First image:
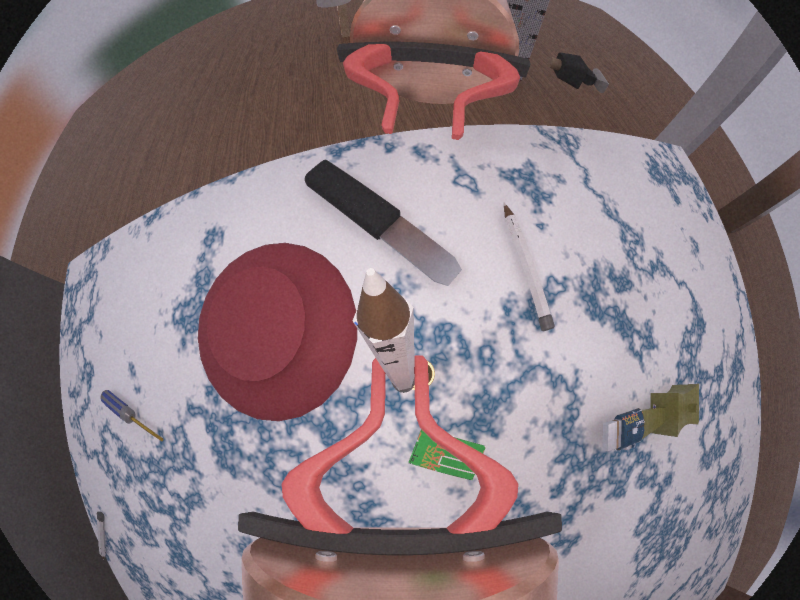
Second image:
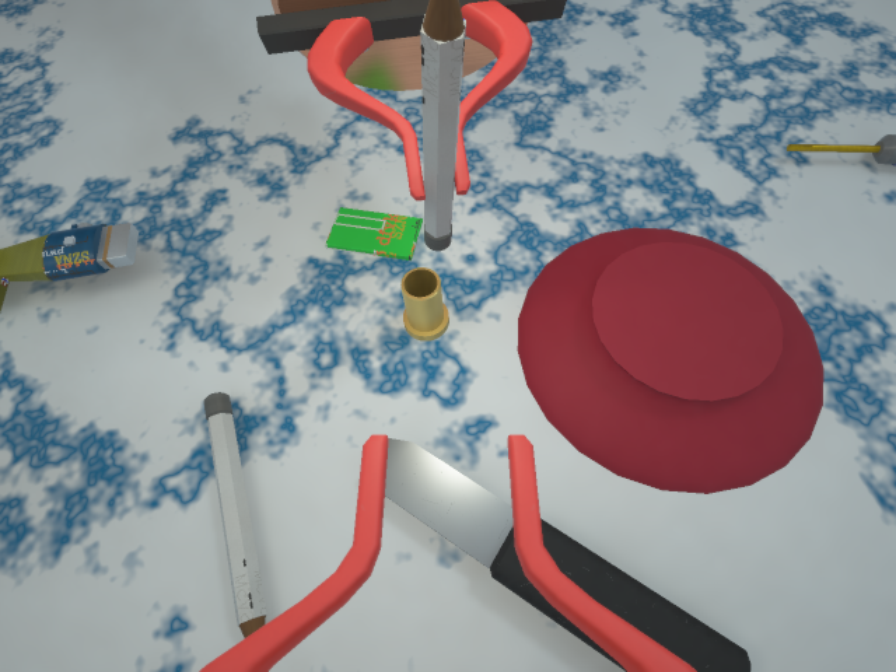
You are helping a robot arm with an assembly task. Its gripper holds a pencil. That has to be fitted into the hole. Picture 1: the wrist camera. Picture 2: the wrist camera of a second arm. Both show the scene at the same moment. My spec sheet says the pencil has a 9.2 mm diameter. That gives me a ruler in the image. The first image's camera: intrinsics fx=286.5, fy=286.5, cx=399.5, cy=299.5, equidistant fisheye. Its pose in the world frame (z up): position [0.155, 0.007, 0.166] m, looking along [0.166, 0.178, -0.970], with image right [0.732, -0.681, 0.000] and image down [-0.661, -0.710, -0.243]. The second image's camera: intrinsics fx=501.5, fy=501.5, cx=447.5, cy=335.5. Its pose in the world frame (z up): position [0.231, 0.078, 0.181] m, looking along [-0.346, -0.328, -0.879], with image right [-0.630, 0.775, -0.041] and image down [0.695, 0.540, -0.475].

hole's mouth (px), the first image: (419, 373)
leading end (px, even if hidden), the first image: (403, 381)
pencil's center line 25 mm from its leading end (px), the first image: (400, 372)
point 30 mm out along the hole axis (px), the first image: (425, 374)
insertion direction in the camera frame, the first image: [0.00, 0.24, 0.97]
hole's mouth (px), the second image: (420, 283)
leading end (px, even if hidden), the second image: (437, 240)
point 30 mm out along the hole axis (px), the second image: (412, 229)
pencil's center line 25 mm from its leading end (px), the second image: (439, 196)
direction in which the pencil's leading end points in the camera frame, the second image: [-0.03, 0.33, 0.94]
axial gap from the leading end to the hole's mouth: 19.0 mm
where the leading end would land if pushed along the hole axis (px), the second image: (440, 273)
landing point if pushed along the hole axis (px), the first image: (403, 380)
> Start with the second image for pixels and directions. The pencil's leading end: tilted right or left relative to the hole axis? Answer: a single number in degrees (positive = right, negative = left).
-3
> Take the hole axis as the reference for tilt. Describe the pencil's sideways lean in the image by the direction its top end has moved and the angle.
Right, 3°
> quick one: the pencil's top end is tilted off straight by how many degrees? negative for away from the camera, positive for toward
+9°
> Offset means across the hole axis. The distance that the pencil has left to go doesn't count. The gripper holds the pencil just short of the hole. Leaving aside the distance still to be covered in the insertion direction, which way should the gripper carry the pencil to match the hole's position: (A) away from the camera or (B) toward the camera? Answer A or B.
B
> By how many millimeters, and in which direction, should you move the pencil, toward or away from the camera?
3.3 mm toward the camera
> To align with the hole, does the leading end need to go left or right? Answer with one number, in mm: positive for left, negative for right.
7.8
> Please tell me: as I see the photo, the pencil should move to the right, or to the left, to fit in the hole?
To the left
